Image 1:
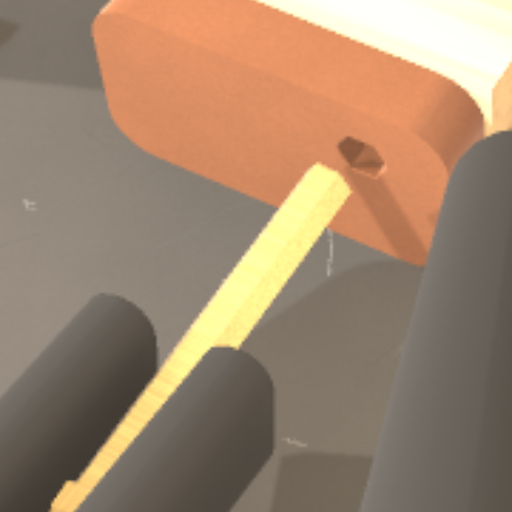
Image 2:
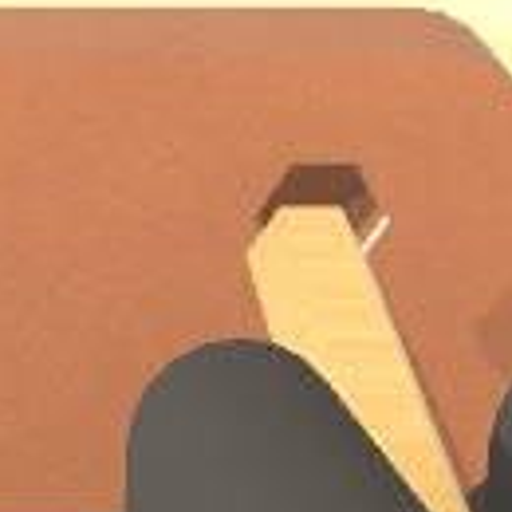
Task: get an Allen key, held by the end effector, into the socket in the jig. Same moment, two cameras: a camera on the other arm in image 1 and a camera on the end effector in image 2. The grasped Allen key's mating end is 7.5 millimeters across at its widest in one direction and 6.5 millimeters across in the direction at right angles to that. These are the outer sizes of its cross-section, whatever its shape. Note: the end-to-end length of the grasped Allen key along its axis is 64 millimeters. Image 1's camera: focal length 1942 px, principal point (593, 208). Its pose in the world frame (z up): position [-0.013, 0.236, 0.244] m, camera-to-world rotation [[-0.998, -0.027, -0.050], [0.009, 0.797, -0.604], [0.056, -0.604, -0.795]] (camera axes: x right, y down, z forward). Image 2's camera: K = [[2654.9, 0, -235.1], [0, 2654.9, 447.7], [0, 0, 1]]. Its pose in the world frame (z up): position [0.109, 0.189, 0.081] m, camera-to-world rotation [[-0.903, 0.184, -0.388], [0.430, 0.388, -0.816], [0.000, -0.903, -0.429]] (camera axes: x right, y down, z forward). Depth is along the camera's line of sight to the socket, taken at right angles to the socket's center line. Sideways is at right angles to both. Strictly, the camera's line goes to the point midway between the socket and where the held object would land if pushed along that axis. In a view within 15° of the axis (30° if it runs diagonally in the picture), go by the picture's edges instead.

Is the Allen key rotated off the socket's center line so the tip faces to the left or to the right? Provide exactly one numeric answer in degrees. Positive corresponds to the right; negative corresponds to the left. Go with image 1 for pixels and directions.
1

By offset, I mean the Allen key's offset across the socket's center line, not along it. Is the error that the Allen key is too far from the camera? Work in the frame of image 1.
Yes

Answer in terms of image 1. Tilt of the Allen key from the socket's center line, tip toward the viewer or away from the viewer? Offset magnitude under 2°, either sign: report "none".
Toward

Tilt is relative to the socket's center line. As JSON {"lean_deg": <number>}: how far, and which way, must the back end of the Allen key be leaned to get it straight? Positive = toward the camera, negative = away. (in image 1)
{"lean_deg": 3}

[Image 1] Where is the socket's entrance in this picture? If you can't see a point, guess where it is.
(361, 157)

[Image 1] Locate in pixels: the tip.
(330, 179)

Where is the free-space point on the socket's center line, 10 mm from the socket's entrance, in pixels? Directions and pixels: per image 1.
(327, 205)

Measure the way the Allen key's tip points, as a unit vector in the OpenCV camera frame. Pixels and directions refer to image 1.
[0.45, -0.72, 0.52]

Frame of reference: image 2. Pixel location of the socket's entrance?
(321, 218)

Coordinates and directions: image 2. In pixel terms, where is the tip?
(304, 252)

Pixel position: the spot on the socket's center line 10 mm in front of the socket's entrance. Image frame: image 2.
(352, 275)

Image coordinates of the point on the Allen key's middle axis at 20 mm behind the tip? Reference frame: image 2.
(355, 395)

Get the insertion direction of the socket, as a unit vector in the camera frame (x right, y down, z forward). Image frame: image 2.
[0.00, -0.43, 0.90]

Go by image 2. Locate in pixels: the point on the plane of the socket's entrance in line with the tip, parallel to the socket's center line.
(289, 221)

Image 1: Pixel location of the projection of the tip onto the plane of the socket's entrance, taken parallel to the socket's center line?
(349, 153)
